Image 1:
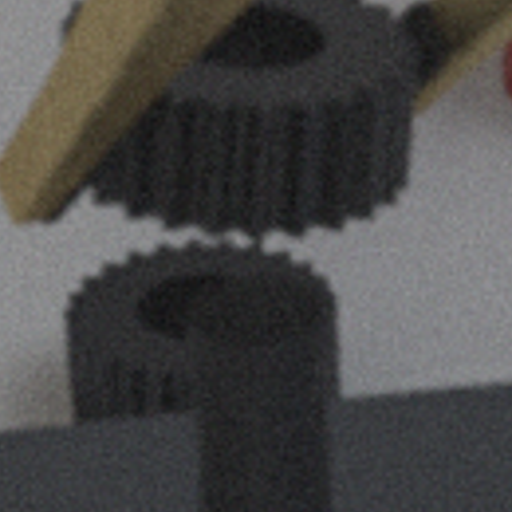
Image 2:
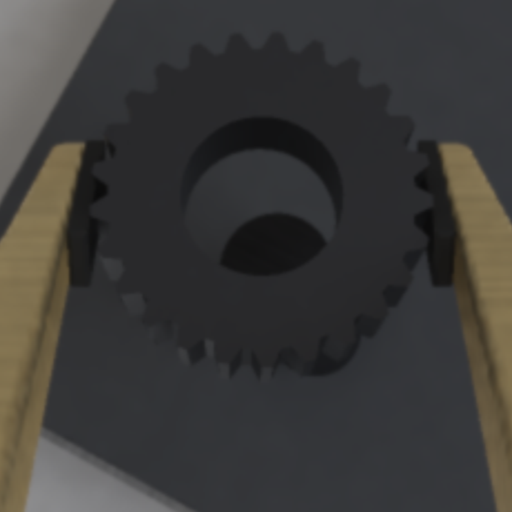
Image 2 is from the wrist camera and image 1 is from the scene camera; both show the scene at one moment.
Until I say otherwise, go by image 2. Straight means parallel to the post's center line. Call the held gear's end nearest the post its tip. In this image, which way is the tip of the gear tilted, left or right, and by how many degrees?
Left, 8 degrees

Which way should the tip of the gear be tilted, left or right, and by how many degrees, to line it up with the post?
Right, 8 degrees

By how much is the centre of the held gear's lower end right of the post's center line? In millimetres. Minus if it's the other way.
0.0

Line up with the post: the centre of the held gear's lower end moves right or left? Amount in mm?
0.0 mm

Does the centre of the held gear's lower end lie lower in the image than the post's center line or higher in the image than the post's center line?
Higher

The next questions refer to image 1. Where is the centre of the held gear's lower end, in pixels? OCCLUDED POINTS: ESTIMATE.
(233, 163)

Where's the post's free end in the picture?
(255, 310)

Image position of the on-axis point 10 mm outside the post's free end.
(249, 199)

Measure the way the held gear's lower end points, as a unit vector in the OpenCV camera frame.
[-0.11, 0.86, 0.49]

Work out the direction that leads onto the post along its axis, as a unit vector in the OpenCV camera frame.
[-0.01, 0.82, 0.57]

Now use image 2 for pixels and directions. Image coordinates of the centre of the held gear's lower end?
(260, 222)

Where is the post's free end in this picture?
(276, 269)

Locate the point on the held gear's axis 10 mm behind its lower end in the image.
(261, 197)

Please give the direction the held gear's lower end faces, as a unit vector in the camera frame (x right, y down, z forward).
[-0.01, 0.25, 0.97]

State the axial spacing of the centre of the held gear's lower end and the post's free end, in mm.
12.3 mm

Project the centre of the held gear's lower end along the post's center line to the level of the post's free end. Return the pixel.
(276, 249)

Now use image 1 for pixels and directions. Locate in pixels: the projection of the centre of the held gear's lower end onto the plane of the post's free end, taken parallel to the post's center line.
(242, 301)

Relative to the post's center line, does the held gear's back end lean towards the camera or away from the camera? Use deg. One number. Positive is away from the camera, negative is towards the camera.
4
